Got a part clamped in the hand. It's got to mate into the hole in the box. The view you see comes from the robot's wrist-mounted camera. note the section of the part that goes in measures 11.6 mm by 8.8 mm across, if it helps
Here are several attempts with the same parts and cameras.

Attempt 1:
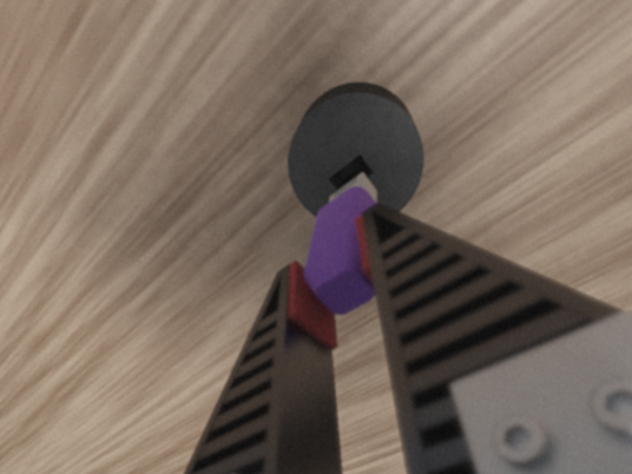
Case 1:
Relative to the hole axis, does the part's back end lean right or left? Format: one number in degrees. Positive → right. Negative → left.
-1

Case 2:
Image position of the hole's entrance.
(350, 176)

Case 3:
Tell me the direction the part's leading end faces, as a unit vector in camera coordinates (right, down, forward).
[0.12, -0.62, 0.77]

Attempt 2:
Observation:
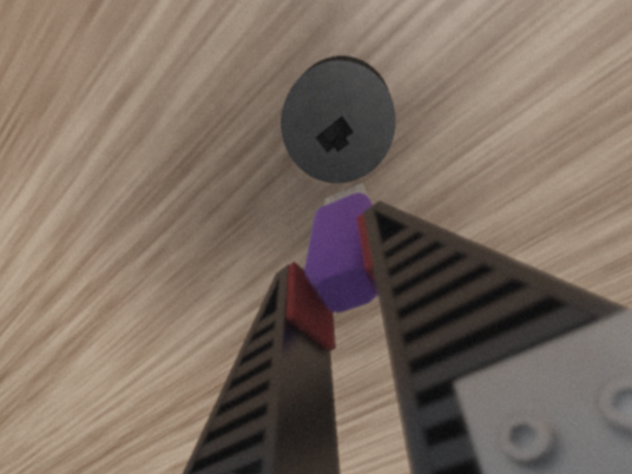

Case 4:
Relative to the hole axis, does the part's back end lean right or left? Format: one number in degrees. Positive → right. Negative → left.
1

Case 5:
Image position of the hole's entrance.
(334, 134)

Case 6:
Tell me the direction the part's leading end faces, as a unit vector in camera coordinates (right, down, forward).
[0.08, -0.57, 0.81]

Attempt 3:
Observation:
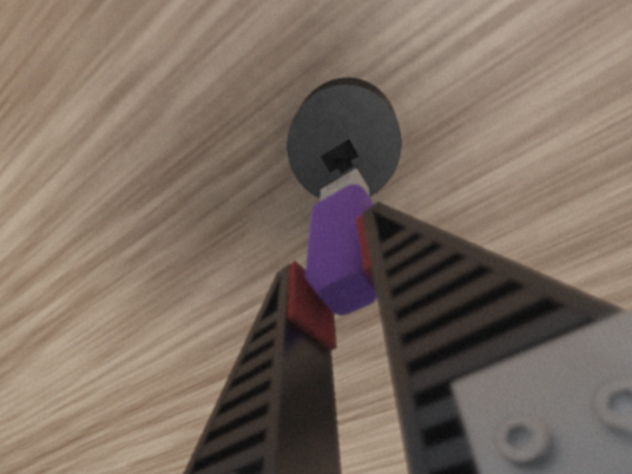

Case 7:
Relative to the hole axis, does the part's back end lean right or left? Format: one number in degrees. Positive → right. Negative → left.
3

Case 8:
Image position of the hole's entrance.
(339, 156)

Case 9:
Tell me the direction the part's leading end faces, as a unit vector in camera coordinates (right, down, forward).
[0.05, -0.65, 0.75]

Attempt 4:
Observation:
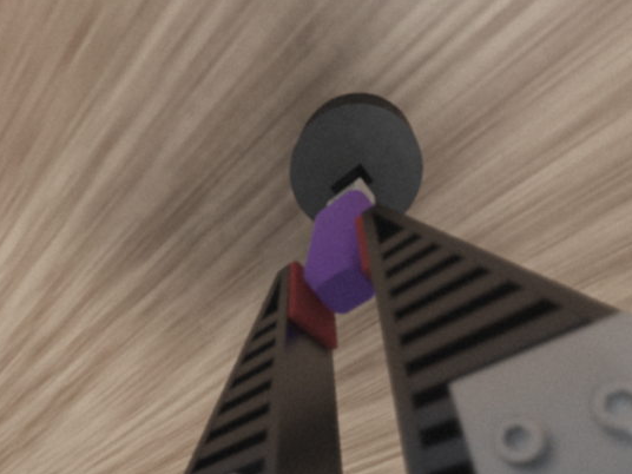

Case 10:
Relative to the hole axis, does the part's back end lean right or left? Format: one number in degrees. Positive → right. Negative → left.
0

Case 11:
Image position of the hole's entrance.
(351, 184)

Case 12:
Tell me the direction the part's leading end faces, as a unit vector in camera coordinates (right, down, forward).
[0.10, -0.59, 0.80]

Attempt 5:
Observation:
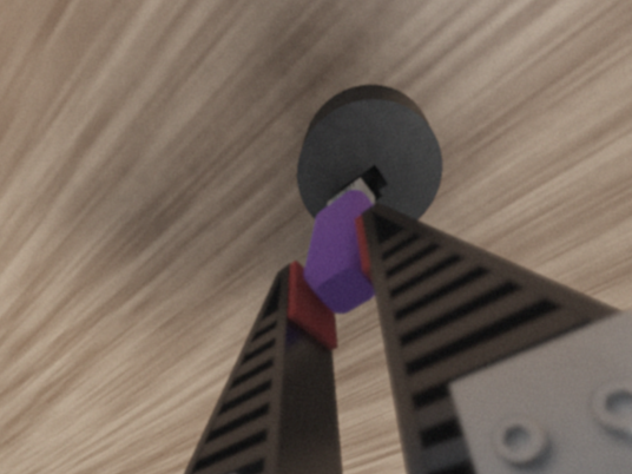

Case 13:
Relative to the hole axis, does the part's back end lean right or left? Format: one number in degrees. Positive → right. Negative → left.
-1

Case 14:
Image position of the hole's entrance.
(363, 186)

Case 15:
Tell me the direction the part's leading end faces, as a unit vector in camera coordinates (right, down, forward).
[0.10, -0.59, 0.80]

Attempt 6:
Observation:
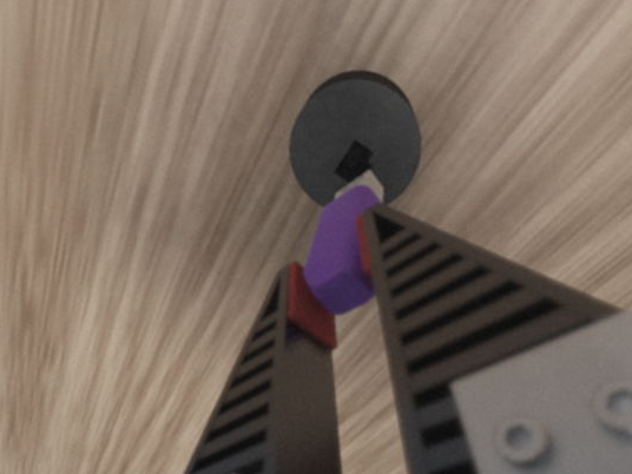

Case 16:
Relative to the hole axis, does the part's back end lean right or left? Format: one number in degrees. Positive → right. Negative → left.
-3

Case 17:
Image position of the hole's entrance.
(353, 162)

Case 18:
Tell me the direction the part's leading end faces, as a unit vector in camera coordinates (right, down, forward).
[0.16, -0.64, 0.75]

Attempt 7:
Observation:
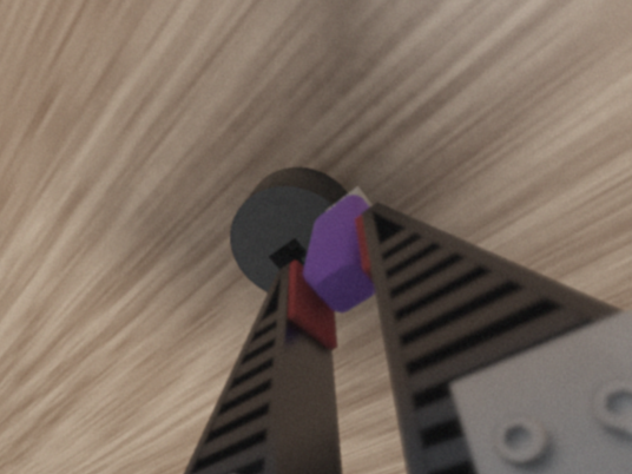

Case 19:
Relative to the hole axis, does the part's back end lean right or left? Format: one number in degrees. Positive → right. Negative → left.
3

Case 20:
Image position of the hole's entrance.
(288, 255)

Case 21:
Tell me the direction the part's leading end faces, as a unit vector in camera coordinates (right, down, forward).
[0.09, -0.53, 0.84]
